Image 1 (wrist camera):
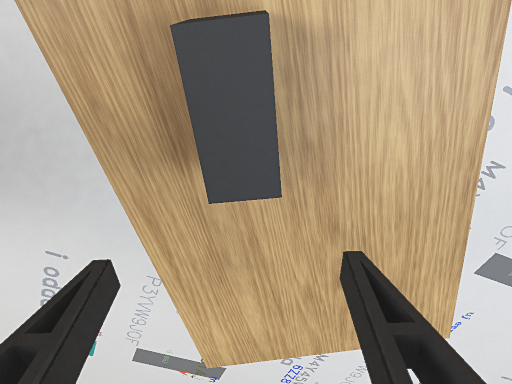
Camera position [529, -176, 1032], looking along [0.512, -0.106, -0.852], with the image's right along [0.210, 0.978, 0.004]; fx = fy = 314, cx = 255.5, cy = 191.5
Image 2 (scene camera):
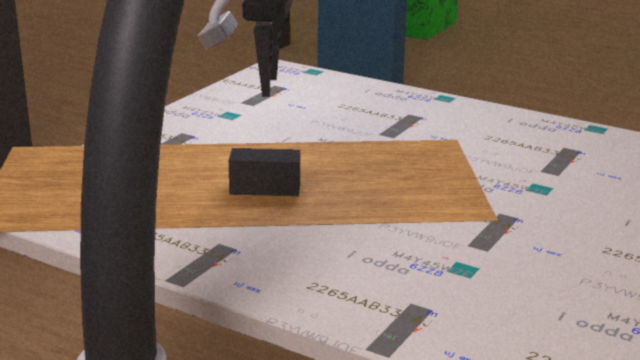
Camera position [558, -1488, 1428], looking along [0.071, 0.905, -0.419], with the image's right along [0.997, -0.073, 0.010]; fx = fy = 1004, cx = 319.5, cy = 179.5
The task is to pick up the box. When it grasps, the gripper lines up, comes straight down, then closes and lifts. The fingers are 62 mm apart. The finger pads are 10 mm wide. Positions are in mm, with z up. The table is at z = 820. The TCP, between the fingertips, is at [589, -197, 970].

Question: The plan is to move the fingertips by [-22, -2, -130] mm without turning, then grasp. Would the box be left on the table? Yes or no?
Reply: No

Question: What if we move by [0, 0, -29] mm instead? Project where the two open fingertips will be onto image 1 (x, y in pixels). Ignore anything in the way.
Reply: [146, 212] and [321, 205]

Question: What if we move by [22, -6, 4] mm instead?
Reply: [124, 336] and [330, 330]

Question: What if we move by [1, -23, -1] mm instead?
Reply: [44, 285] and [260, 278]

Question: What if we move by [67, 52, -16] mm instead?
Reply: [320, 338] and [472, 334]
